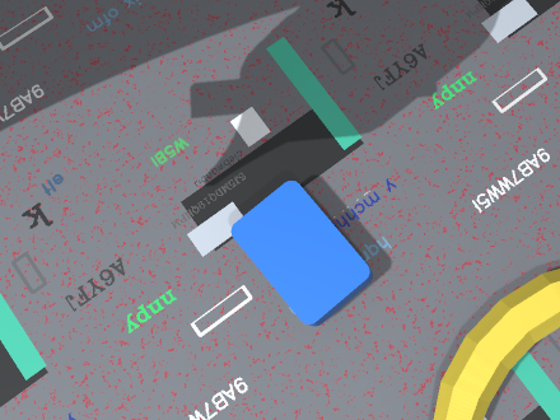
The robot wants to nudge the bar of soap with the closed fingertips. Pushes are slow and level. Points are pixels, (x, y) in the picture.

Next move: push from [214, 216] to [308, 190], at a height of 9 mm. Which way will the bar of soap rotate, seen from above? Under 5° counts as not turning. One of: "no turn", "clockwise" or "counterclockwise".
clockwise
